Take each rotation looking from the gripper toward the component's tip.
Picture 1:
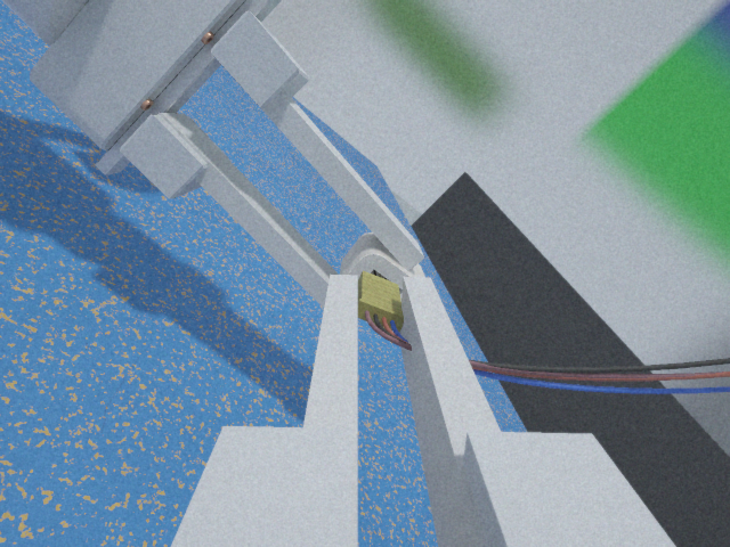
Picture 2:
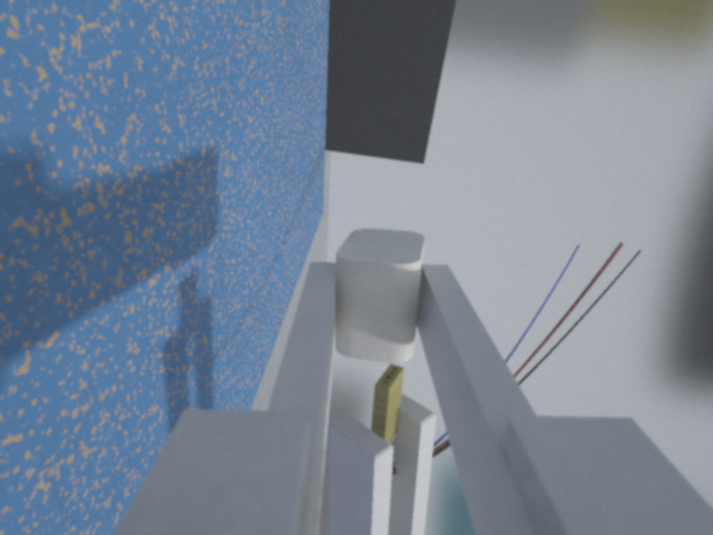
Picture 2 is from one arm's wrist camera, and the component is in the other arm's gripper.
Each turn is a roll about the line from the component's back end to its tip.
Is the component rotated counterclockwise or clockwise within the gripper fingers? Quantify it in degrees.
clockwise, 20.6°
